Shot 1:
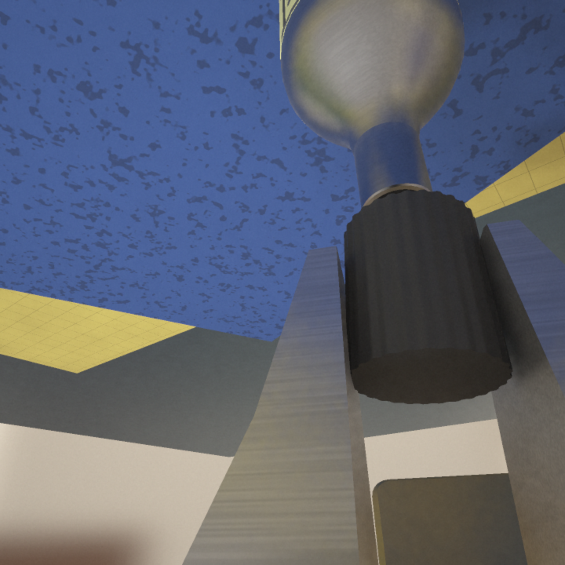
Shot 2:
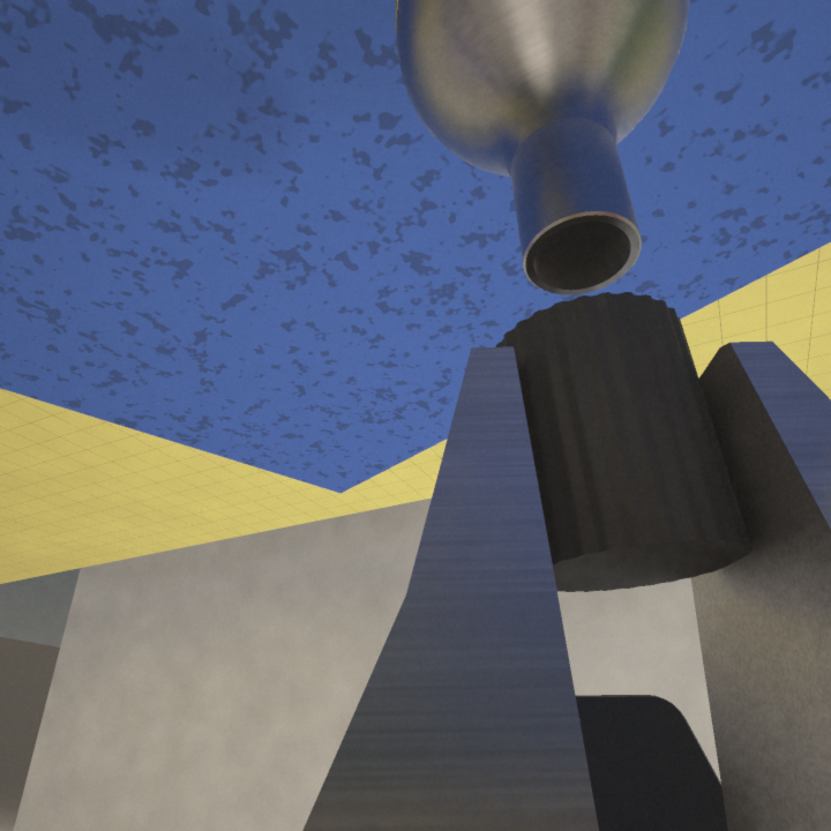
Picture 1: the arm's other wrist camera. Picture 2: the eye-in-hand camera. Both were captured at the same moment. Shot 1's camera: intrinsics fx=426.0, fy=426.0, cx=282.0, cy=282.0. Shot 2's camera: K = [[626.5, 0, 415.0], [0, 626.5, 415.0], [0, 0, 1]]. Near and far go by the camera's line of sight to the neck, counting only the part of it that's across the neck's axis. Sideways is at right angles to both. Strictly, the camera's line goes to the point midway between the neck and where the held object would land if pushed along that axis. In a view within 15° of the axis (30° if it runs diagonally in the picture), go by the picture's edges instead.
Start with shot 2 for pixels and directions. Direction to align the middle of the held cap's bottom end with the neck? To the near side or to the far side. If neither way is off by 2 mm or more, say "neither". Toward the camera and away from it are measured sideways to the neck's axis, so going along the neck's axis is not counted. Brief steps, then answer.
Shot 2: leading end at (583, 349), neck at (581, 258)
Shot 1: leading end at (407, 235), neck at (397, 209)
Let g be the gap along the axis, d the offset away from shot 2's camera, and s the offset to the right in shot 2
s ≈ -1.6 mm
In shot 2 it looks 9.6 mm out along the axis: 0.74 g + 0.67 d + 0.01 s = 9.6
In shot 1 it looks 4.4 mm out along the axis: 0.79 g - 0.6 d + 0.13 s = 4.4
Solving: g = 9.1 mm, d = 4.3 mm
Answer: near side

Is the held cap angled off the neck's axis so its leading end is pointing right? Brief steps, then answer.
Leading end at (583, 349)
20 mm back along its center line: (624, 527)
If it were straight, that would be at (615, 523)
The difference has a component of 7.5 px right
At about 11.06 px/mm, that's 7.5 / 11.06 = 0.7 mm
Its tail end leans asin(0.7 / 20) = 2° that way, so its leading end points left
Answer: no

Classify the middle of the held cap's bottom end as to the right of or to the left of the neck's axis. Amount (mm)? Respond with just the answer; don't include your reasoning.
left, 1.6 mm

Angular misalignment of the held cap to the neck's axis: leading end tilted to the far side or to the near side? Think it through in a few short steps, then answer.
Leading end at (583, 349)
20 mm back along its center line: (624, 527)
If it were straight, that would be at (615, 523)
The difference has a component of 5.7 px to the far side
At about 3.52 px/mm, that's 5.7 / 3.52 = 1.6 mm
Its tail end leans asin(1.6 / 20) = 5° that way, so its leading end points to the near side
Answer: near side

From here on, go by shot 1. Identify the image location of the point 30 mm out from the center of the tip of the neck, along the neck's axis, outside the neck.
(429, 371)

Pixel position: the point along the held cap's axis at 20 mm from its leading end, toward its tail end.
(422, 351)

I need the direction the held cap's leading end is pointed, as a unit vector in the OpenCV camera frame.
[0.06, -0.84, 0.54]

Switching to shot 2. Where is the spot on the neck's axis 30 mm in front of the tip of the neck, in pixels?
(633, 515)

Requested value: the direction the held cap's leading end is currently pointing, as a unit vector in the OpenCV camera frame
[-0.07, -0.89, 0.44]

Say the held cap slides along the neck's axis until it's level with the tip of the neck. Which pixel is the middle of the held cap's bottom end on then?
(572, 286)

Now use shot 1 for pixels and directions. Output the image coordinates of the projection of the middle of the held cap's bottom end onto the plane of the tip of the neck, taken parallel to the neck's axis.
(398, 192)

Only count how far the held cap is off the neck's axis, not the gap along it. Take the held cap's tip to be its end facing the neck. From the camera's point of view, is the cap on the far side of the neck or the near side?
The near side

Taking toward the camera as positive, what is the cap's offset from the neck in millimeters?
4.5 mm
